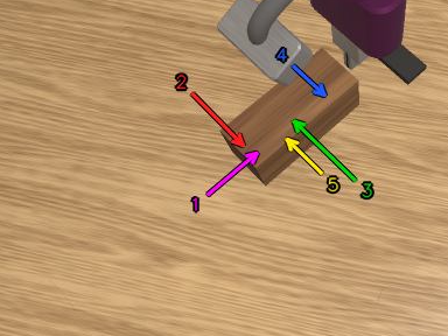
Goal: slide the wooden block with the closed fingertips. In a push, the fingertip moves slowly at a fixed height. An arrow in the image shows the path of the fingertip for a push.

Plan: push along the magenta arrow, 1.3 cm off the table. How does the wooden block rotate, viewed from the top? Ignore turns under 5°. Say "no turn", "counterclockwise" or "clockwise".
no turn
